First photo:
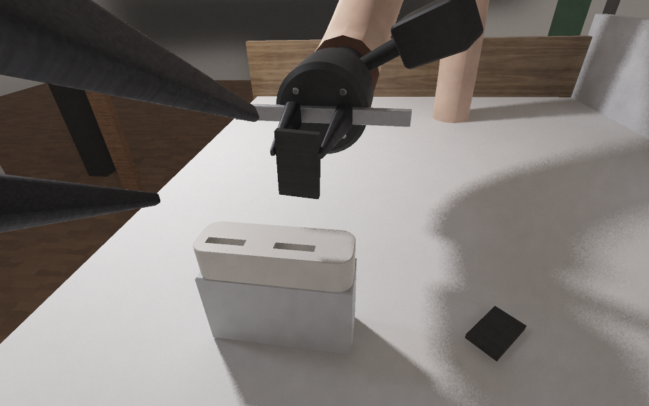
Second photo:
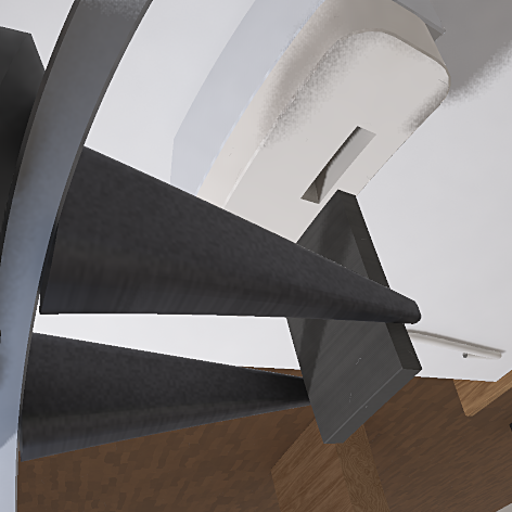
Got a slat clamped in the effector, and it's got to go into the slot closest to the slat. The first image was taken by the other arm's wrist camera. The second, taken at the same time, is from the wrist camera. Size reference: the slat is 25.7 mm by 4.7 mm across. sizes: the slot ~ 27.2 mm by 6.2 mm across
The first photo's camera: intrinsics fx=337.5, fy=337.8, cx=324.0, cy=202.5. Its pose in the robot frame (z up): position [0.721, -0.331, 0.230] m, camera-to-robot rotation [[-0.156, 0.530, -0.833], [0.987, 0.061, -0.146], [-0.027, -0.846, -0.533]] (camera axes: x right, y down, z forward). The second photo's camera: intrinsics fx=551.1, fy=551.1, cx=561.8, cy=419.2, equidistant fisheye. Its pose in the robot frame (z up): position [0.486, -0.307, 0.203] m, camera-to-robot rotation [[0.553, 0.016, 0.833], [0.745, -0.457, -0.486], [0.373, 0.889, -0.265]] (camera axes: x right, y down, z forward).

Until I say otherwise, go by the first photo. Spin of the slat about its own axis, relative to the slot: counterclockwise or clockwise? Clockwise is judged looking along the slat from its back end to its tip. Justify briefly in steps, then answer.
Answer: Across its tip, its midline runs from (280, 192) to (319, 197)
Matched to the slot, that would run from (279, 193) to (319, 197)
So it's rolled about 2° clockwise
Answer: clockwise
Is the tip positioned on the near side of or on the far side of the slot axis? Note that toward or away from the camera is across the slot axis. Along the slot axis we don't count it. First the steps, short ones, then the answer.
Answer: The first photo: tip at (299, 195), slot at (294, 247)
The second photo: tip at (312, 234), slot at (336, 166)
Let g be the gap along the axis, d the offset away from the first photo's camera, and s the offset to the right in the first photo
s ≈ 6.1 mm
In the first photo it looks 32.1 mm out along the axis: 0.77 g + 0.63 d - 0.01 s = 32.1
In the second photo it looks 12.6 mm out along the axis: 0.67 g - 0.34 d - 0.66 s = 12.6
Solving: g = 31.3 mm, d = 12.8 mm
Answer: far side
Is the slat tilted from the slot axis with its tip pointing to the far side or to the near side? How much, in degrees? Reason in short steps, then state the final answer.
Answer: If it were straight, the slat would be seen about 59° from end-on
It's seen about 56° from end-on
Its back end leans 59 - 56 = 3° to the near side, so its tip points to the far side
Answer: 3 deg to the far side
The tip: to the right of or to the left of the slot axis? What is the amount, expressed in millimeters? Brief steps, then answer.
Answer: Tip at (299, 195), slot at (294, 247)
Gap along the axis ≈ 31.3 mm
Pushed straight in, it lands at (302, 234)
Its miss has a component of 9.2 px right
Scale that way ≈ 1.5 px/mm
Offset = 9.2 / 1.5 = 6.1 mm
Answer: 6.1 mm right
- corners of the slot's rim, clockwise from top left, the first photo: (275, 242), (315, 245), (314, 251), (272, 248)
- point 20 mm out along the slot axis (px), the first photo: (292, 221)
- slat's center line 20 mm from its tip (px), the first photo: (298, 167)
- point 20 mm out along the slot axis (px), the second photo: (348, 219)
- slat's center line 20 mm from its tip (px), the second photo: (334, 306)
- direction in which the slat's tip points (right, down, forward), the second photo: [-0.44, -0.87, 0.25]
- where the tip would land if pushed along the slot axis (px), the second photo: (297, 144)
